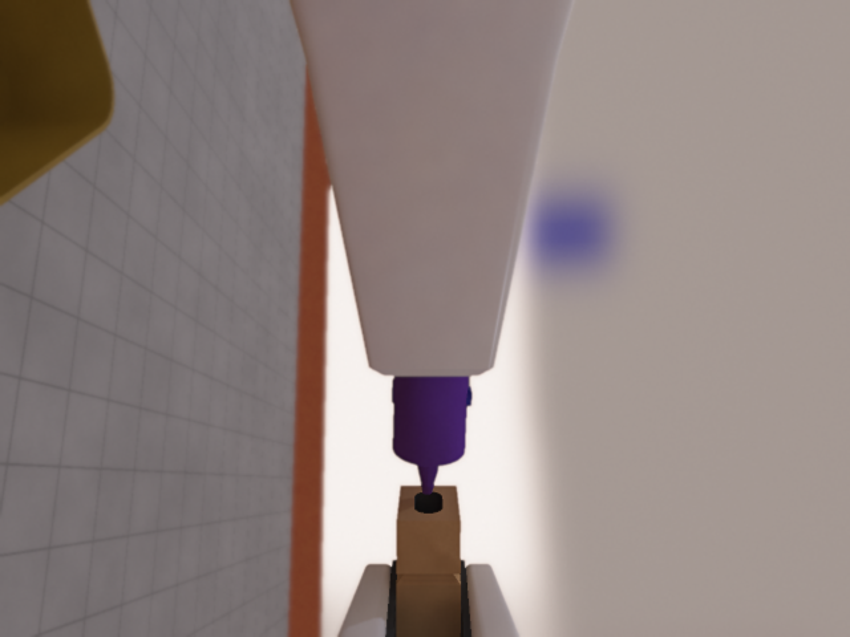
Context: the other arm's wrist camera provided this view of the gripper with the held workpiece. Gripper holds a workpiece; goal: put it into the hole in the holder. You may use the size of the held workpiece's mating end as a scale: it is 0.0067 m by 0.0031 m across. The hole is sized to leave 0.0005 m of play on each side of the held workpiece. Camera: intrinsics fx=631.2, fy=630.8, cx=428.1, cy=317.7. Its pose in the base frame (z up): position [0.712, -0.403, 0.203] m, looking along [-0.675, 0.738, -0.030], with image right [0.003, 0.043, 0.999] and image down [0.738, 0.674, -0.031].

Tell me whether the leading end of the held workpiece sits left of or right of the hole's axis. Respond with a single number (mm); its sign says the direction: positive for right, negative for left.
-0.2

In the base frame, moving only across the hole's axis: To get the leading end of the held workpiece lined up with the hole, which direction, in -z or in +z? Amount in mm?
+z, 0.2 mm

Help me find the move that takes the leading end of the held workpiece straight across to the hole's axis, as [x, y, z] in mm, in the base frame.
[0.9, -0.8, 0.2]

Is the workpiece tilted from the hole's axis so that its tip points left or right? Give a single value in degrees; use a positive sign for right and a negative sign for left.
-2.0

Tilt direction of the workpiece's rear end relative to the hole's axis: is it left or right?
right

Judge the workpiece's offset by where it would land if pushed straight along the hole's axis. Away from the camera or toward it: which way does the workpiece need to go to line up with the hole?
toward

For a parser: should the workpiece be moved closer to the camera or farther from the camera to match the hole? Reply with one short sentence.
It should be moved closer to the camera.

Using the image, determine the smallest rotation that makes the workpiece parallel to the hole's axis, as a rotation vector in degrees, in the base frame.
[2, -1, 0]

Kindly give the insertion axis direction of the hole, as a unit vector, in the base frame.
[0.65, 0.76, -0.03]

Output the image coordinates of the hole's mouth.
(428, 502)

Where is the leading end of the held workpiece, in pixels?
(427, 490)

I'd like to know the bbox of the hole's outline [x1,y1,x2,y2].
[414, 491, 442, 513]

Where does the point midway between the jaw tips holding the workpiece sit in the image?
(430, 358)

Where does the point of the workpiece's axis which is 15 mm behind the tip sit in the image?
(430, 388)

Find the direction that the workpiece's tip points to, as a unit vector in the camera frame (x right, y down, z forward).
[-0.04, 0.99, 0.12]

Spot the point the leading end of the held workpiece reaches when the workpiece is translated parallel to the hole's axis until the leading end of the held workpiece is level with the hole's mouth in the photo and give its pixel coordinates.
(427, 498)
